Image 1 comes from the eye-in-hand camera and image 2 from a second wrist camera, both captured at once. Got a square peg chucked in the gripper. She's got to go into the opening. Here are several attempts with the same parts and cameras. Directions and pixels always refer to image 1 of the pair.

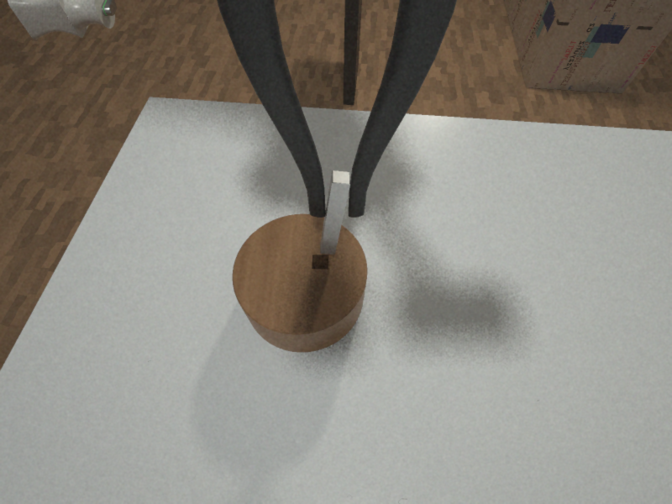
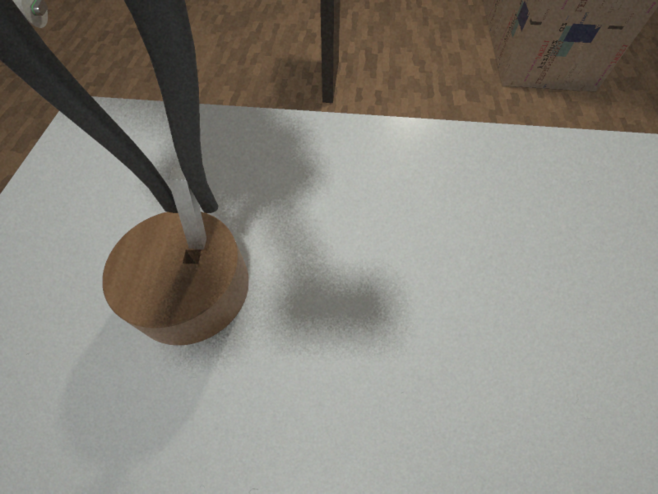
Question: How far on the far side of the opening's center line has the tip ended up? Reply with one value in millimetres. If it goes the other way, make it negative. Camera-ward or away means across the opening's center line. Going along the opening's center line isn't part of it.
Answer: 4.6

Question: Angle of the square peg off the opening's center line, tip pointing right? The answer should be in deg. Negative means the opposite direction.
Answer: -7.9
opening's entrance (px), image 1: [320, 261]
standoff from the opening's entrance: 4.4 mm

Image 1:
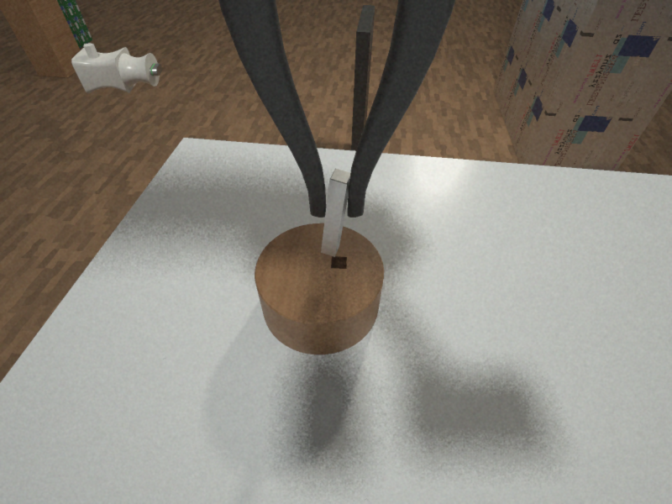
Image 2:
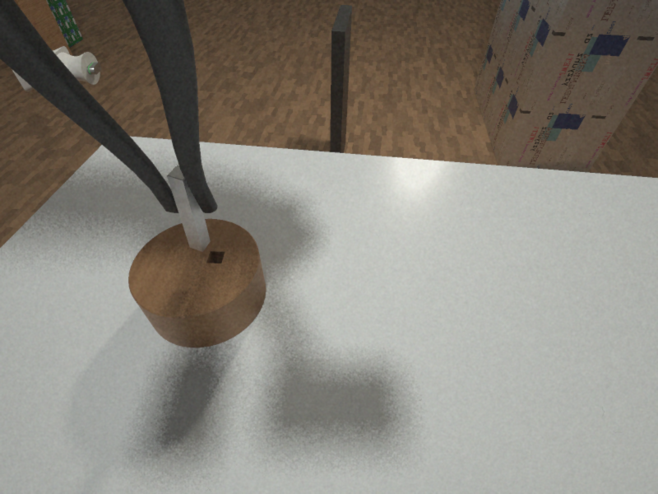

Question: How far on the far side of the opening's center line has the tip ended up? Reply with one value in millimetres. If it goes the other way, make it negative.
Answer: -2.2

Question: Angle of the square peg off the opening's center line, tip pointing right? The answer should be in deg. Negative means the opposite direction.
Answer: -5.4
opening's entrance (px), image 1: [338, 262]
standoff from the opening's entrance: 12.1 mm
